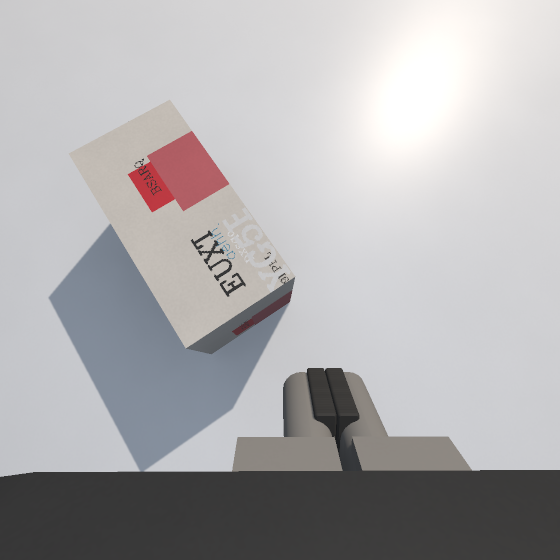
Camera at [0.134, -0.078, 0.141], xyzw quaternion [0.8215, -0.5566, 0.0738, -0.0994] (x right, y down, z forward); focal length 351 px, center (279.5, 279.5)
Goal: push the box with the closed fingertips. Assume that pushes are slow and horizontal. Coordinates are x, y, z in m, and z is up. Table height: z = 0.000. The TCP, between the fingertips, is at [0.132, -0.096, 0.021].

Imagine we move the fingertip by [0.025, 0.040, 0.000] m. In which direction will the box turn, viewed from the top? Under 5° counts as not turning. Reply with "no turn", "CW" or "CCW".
no turn

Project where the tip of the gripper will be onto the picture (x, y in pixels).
[239, 282]

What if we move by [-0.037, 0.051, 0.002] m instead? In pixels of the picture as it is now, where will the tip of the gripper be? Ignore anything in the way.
[126, 451]

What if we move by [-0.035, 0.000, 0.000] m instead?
[284, 507]
